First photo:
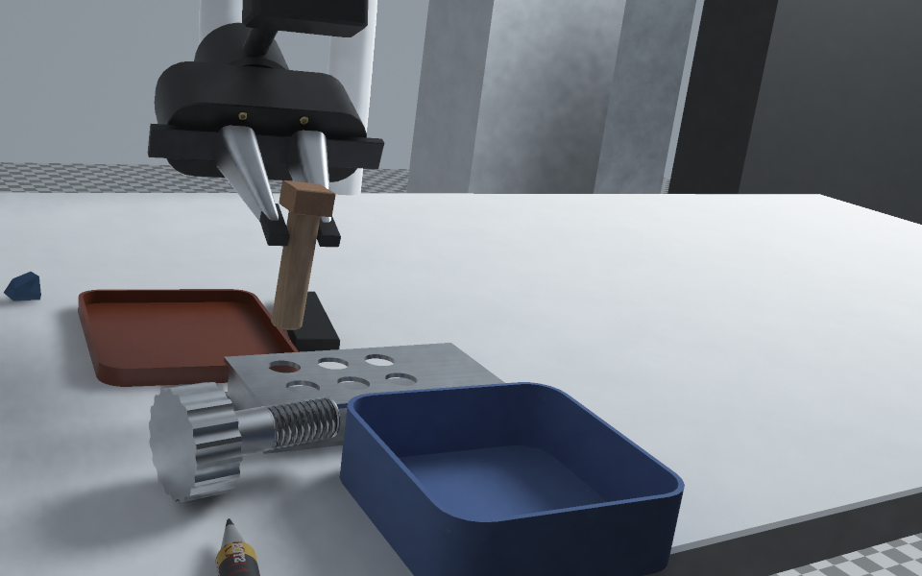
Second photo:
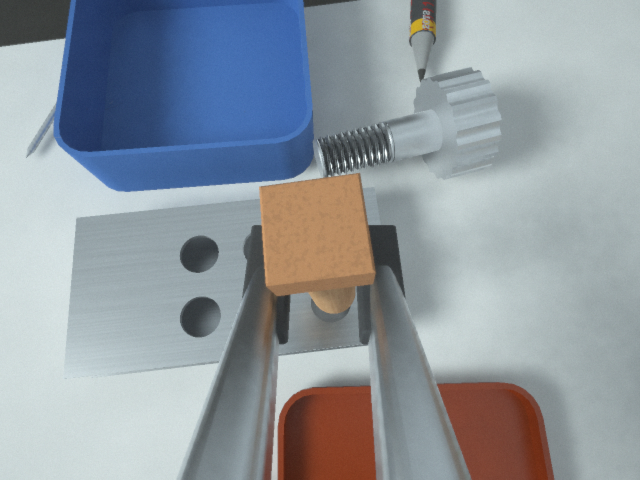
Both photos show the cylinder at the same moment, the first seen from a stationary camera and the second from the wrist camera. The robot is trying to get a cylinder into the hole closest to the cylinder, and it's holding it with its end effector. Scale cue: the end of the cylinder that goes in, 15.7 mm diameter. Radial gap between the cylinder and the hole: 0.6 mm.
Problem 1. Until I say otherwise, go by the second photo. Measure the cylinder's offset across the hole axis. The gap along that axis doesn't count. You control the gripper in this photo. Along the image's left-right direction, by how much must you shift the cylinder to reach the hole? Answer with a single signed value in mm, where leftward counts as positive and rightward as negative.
+0.8 mm
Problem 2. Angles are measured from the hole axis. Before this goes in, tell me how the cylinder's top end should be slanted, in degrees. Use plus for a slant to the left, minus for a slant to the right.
-4°
